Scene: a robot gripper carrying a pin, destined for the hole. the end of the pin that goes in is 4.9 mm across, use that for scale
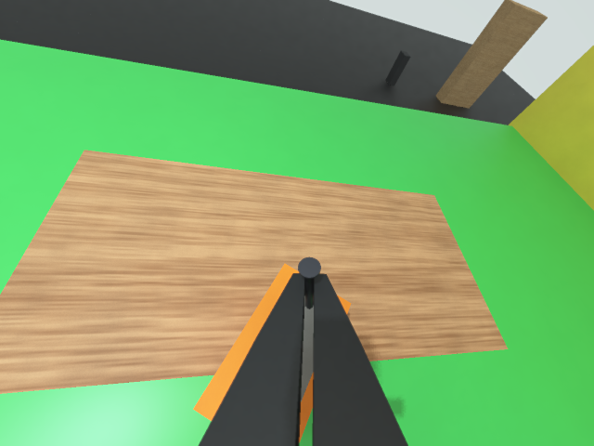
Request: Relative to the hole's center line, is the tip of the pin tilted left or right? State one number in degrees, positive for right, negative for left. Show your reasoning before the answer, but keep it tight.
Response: Tip at (309, 308)
50 mm back along its center line: (309, 269)
If it were straight, that would be at (339, 279)
The difference has a component of 28.7 px left
At about 2.04 px/mm, that's 28.7 / 2.04 = 14.1 mm
Its rear end leans asin(14.1 / 50) = 16° that way, so its tip points right
So: 16
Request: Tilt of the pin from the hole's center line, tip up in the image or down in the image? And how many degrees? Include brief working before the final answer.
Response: Tip at (309, 308)
50 mm back along its center line: (309, 269)
If it were straight, that would be at (339, 279)
The difference has a component of 8.7 px up in the image
At about 2.02 px/mm, that's 8.7 / 2.02 = 4.3 mm
Its rear end leans asin(4.3 / 50) = 5° that way, so its tip points down in the image
So: Down, 5°
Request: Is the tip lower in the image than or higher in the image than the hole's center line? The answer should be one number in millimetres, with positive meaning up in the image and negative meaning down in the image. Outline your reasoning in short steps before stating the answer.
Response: Tip at (309, 308), hole at (309, 304)
Gap along the axis ≈ 10.2 mm
Pushed straight in, it lands at (305, 313)
Its miss has a component of 8.6 px down in the image
Scale that way ≈ 1.54 px/mm
Offset = 8.6 / 1.54 = 5.6 mm
So: -5.6
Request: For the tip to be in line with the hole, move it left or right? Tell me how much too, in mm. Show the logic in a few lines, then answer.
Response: Tip at (309, 308), hole at (309, 304)
Gap along the axis ≈ 10.2 mm
Pushed straight in, it lands at (305, 313)
Its miss has a component of 4.1 px left
Scale that way ≈ 1.45 px/mm
Offset = 4.1 / 1.45 = 2.8 mm
So: Right, 2.8 mm
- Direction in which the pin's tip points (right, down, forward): [0.01, 0.64, 0.77]
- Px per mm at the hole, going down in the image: 1.5
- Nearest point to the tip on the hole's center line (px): (313, 300)
